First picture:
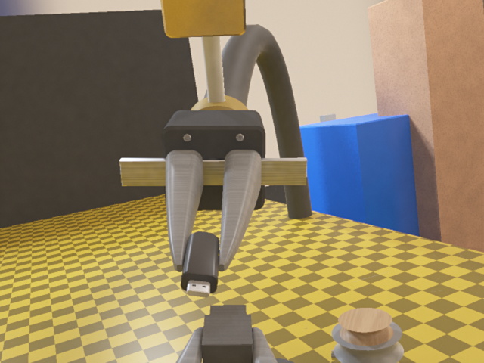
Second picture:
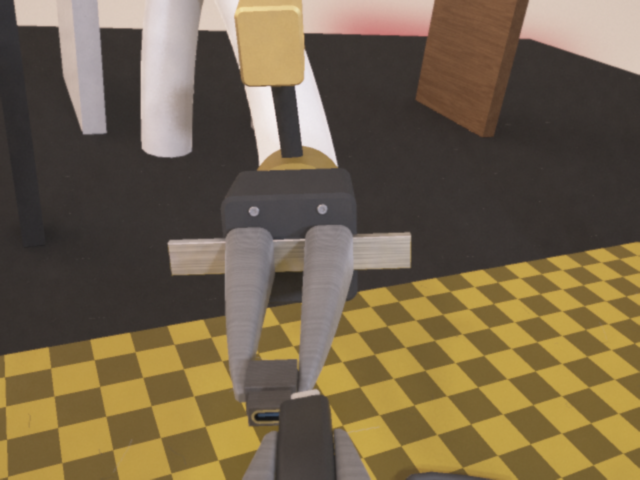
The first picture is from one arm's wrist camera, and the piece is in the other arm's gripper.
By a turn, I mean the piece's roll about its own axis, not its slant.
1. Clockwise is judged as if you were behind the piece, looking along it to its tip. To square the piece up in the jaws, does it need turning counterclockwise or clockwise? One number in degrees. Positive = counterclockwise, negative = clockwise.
-9
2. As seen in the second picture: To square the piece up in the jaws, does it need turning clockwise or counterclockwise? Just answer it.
Clockwise
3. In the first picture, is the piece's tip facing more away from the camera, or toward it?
Toward
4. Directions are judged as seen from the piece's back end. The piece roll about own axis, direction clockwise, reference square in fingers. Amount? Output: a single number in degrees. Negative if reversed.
-9
